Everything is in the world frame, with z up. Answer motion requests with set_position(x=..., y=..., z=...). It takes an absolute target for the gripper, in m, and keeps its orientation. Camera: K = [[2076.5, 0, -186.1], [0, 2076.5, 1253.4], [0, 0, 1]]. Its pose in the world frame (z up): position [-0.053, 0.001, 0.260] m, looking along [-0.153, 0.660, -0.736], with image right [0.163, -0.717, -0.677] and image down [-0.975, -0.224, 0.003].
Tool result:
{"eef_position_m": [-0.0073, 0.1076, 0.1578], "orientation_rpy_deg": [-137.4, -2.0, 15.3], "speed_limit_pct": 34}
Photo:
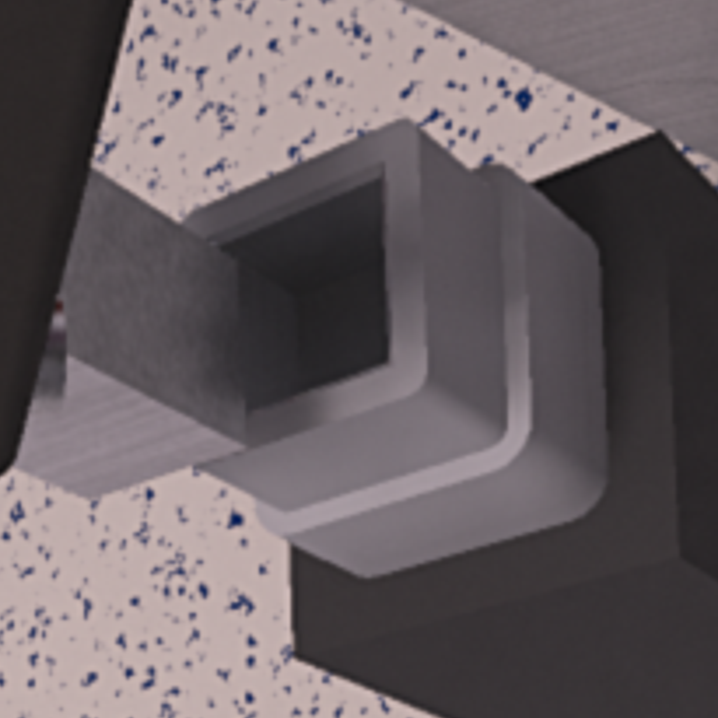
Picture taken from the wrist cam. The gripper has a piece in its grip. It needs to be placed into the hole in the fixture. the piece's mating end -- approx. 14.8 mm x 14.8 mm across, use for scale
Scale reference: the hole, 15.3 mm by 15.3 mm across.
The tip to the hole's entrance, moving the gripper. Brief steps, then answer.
Now at [-0.0073, 0.1076, 0.1578]
Move by [0.0100, -0.0036, -0.0111]
x: -0.0073 + 0.0100 = 0.0027
y: 0.1076 - 0.0036 = 0.1040
z: 0.1578 - 0.0111 = 0.1467
=> set_position(x=0.0027, y=0.1040, z=0.1467)
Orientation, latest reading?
[-137.4, -2.0, 15.3]
